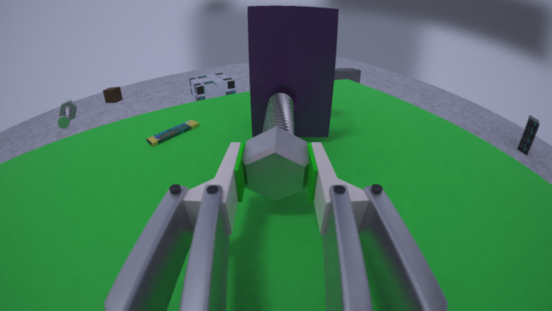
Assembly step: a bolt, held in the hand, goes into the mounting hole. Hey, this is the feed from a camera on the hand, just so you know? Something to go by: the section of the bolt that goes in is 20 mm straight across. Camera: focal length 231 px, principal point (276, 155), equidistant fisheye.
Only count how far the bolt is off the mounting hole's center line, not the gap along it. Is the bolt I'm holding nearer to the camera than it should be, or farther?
It's farther than it should be.
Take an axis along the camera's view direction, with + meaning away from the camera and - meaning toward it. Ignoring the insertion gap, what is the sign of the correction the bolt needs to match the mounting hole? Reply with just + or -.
-
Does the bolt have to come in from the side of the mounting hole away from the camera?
Yes
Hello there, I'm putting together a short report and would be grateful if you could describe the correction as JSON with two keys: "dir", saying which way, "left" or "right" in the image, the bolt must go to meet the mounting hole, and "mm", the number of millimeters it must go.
{"dir": "right", "mm": 1.8}
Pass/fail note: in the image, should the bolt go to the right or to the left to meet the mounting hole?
To the right
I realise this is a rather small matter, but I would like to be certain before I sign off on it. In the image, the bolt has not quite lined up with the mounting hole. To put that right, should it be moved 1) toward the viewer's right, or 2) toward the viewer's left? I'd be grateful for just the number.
1
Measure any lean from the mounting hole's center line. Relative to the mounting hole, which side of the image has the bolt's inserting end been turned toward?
Right
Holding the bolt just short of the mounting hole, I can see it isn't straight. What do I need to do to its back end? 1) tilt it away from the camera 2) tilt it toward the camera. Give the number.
2
